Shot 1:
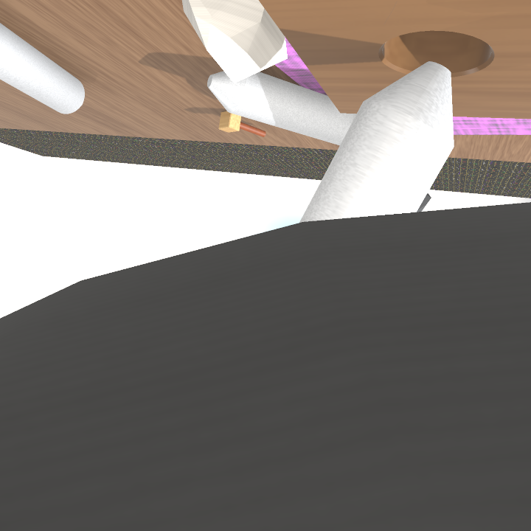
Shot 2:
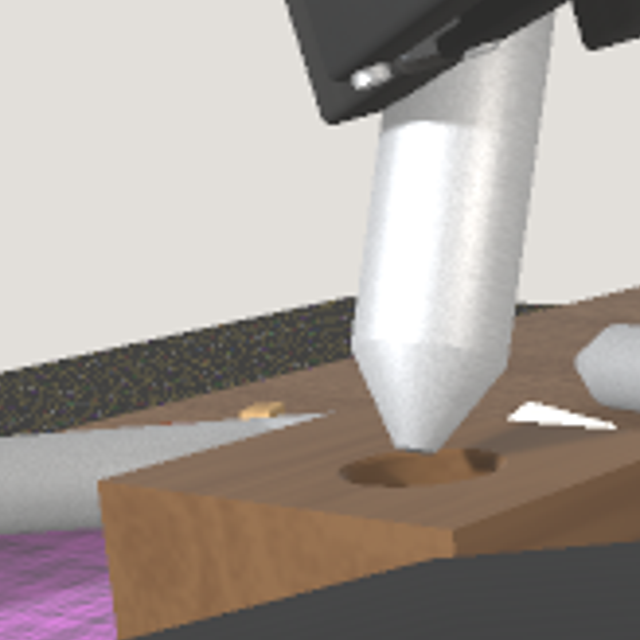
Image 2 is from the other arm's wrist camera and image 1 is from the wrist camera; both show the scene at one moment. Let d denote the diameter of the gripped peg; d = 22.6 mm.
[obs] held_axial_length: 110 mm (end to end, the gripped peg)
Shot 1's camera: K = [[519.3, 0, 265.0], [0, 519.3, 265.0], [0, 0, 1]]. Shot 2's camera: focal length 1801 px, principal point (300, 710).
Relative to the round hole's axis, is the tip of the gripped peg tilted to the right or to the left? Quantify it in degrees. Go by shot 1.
21 deg right
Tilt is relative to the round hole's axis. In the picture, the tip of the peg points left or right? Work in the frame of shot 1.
right
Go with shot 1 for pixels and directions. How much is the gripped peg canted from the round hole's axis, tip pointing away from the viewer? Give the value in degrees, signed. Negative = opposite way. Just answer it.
-6
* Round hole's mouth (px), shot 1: (434, 56)
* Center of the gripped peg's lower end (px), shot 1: (438, 68)
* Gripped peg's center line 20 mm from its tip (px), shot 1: (393, 150)
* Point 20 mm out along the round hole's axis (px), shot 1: (421, 146)
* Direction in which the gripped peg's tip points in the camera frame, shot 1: [0.45, -0.87, -0.19]
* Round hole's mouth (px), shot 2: (421, 466)
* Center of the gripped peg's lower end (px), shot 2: (415, 450)
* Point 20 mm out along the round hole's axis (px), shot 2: (412, 327)
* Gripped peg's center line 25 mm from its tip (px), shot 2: (439, 277)
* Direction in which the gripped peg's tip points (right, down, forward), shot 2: [-0.13, 0.99, 0.04]
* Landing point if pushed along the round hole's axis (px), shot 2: (417, 468)
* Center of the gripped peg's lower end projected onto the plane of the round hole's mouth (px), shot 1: (440, 56)
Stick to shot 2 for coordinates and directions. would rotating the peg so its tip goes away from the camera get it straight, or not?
yes
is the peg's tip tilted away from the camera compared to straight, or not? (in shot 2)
no
